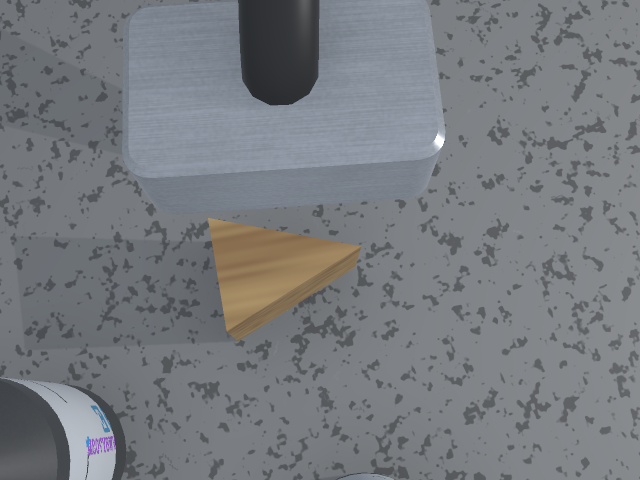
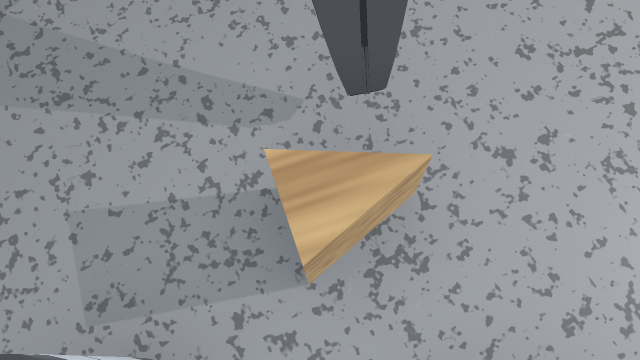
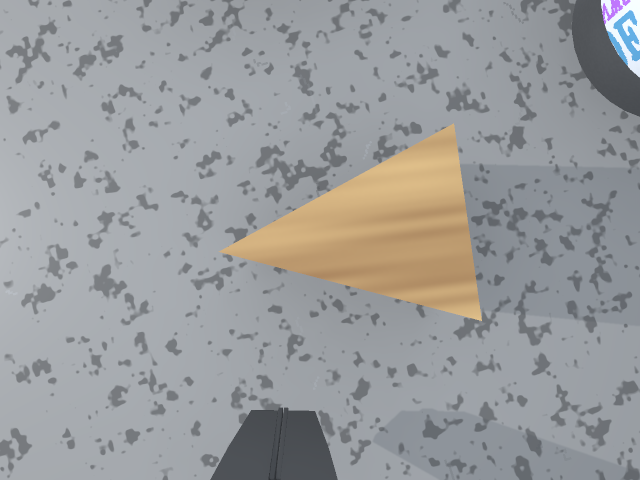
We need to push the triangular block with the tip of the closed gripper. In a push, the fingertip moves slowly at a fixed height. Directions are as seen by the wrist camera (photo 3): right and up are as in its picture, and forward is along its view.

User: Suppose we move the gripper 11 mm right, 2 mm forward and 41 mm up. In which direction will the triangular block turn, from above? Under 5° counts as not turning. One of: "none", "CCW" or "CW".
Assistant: CW

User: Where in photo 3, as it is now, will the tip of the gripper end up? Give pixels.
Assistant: (329, 250)

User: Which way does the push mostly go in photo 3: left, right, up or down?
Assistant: up

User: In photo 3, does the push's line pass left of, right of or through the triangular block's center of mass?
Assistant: Left of it
